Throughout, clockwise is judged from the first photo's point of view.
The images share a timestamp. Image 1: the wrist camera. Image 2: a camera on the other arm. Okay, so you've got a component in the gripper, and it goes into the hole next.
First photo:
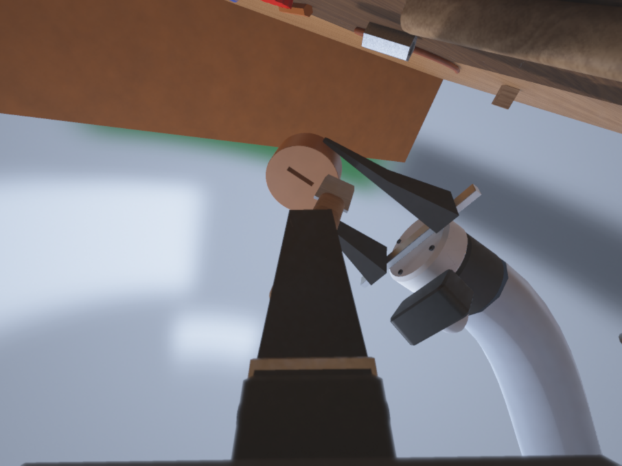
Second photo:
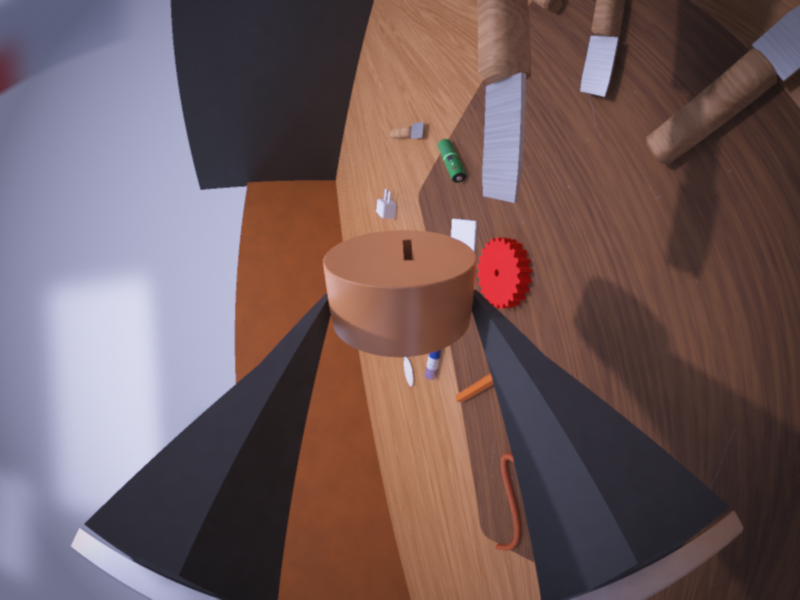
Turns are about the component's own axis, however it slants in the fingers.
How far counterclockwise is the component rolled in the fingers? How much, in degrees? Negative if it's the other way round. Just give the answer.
-19

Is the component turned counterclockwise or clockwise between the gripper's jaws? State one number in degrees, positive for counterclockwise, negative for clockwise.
-19
